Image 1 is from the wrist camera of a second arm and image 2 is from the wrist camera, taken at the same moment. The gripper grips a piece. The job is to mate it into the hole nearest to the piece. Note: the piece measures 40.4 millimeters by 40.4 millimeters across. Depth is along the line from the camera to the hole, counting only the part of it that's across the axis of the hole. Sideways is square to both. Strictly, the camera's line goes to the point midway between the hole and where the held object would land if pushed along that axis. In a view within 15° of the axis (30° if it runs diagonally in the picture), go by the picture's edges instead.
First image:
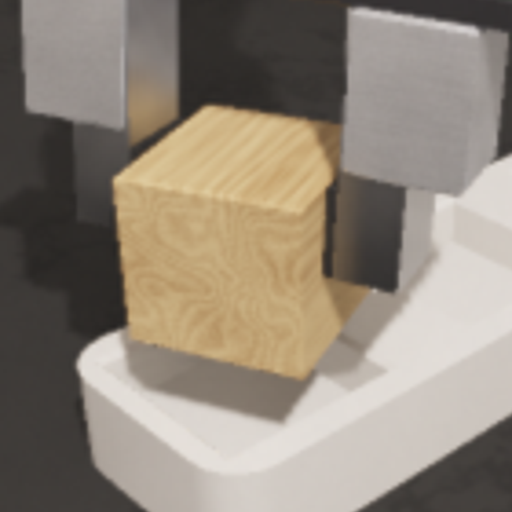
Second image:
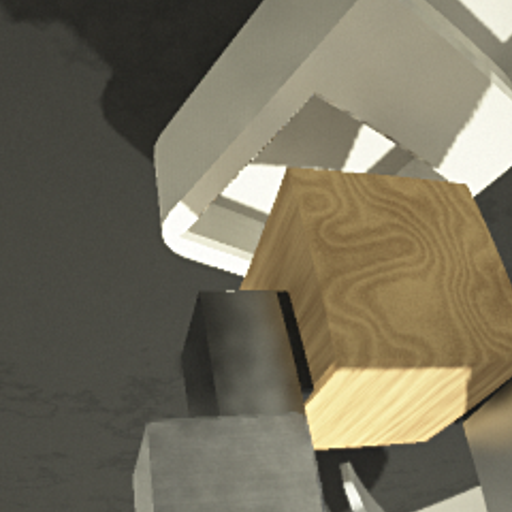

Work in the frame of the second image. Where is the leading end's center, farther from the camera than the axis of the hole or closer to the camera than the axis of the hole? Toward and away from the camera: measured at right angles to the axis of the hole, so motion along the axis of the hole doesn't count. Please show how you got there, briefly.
The second image: leading end at (347, 237), hole at (323, 208)
The first image: leading end at (256, 313), hole at (244, 363)
Let g be the gap along the axis, d the offset away from the second image's camera, and s the offset to the right in the second image
s ≈ 3.4 mm
In the second image it looks 7.4 mm out along the axis: 0.79 g + 0.61 d - 0.01 s = 7.4
In the first image it looks 10.7 mm out along the axis: 0.83 g - 0.56 d + 0.04 s = 10.7
Solving: g = 11.2 mm, d = -2.3 mm
Final answer: Closer
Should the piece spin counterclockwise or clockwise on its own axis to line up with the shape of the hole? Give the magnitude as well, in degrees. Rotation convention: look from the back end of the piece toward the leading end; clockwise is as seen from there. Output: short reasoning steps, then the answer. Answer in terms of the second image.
Across its leading end, its midline runs from (263, 234) to (421, 241)
Matched to the hole, that would run from (281, 208) to (400, 262)
So it's rolled about 25° counterclockwise
Final answer: Clockwise, 25°
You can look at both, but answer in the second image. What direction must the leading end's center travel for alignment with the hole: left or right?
Left
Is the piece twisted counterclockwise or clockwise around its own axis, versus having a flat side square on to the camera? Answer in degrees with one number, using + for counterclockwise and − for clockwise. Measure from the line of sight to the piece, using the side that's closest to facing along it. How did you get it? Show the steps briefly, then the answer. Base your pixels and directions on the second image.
Across its leading end, its midline runs from (263, 234) to (421, 241)
Square to the camera, that would run from (264, 264) to (430, 211)
So it's rolled about 32° clockwise
Final answer: -32
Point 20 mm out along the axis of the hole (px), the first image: (240, 286)
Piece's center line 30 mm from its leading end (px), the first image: (250, 191)
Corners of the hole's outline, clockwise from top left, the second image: (316, 99), (451, 185), (324, 284), (186, 235)
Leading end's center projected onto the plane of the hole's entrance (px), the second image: (334, 198)
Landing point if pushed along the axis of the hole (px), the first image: (258, 355)
